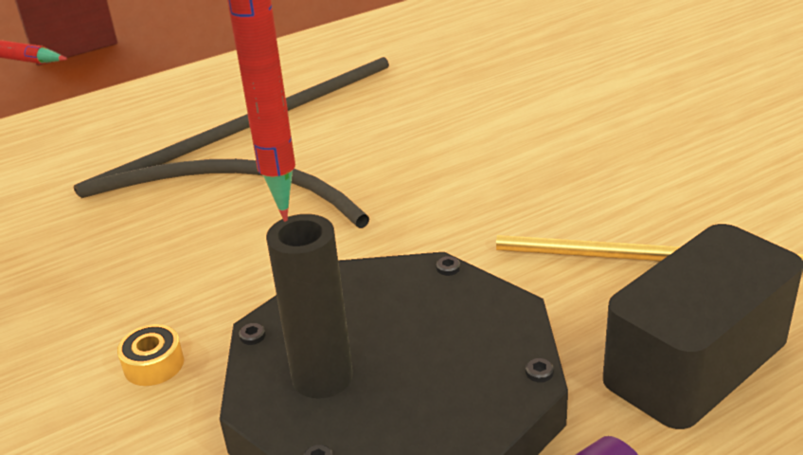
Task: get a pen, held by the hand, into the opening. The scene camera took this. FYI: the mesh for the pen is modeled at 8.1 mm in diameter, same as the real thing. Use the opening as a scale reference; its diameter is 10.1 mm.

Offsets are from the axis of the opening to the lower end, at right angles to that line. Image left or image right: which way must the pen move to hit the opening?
Image right
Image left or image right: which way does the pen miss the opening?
Image left
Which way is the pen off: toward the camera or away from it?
Toward the camera, 1.2 mm.
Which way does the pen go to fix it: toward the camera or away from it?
Away from the camera, 1.2 mm.
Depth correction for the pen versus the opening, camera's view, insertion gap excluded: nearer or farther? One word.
farther
